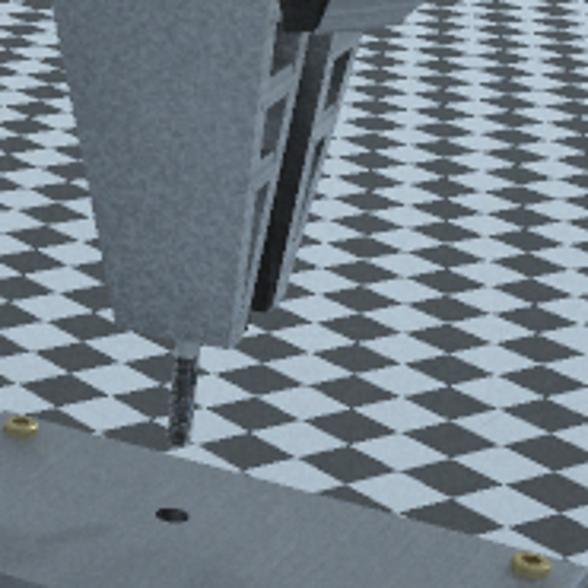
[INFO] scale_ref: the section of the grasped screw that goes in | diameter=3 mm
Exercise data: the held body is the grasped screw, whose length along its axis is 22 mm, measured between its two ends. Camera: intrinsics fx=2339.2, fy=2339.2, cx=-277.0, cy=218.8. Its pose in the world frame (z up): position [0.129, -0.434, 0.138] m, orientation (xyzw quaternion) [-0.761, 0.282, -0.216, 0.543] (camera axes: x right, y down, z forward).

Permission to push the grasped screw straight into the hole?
Yes. It's lined up and straight, so slide it straight in.

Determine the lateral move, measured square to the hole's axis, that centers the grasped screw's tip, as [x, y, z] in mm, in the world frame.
[-0.1, -0.2, 0.0]

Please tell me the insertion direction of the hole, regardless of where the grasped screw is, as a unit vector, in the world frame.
[0.00, 0.00, -1.00]

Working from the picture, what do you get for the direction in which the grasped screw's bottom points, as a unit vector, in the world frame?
[-0.01, 0.01, -1.00]

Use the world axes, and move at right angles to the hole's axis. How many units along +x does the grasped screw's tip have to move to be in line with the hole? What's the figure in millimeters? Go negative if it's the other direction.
0
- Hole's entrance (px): [172, 515]
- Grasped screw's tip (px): [178, 443]
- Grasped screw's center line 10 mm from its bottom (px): [186, 367]
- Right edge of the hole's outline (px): [189, 517]
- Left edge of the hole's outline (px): [155, 513]
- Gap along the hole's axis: 10 mm
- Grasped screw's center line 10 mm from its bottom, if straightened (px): [185, 366]
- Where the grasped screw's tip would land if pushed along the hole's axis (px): [171, 514]
